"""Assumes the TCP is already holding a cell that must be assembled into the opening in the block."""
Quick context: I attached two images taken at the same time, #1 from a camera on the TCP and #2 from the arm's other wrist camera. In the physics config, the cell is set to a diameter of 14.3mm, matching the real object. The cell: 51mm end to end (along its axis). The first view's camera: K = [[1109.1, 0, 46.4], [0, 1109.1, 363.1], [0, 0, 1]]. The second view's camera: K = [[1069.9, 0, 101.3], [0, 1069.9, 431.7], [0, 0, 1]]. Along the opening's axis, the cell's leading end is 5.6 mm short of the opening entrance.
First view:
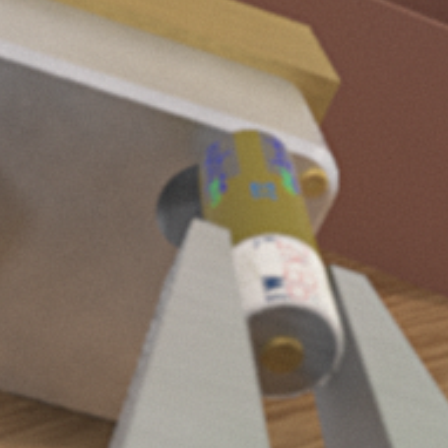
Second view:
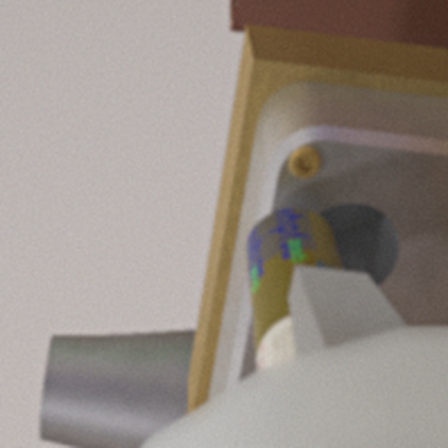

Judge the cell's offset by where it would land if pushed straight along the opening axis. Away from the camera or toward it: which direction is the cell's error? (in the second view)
Toward the camera.
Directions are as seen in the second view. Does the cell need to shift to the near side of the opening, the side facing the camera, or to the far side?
far
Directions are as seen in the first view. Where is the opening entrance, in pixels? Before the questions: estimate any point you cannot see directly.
[206, 209]
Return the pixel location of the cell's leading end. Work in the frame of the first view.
[245, 171]
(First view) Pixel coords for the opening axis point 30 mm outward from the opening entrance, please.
[230, 306]
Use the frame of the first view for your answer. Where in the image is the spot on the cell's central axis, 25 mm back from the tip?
[261, 249]
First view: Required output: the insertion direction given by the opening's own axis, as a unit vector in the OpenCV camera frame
[0.01, -0.57, 0.82]
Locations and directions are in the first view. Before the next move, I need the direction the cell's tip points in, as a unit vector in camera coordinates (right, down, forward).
[0.06, -0.56, 0.82]
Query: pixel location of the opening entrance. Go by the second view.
[347, 251]
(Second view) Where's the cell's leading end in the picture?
[289, 248]
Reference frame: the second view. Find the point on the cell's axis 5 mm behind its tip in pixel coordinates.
[292, 262]
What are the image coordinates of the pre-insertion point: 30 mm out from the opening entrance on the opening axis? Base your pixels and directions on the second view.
[373, 331]
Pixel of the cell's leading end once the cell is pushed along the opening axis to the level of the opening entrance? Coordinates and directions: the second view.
[287, 236]
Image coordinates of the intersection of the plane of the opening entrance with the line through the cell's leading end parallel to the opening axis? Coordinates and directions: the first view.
[240, 156]
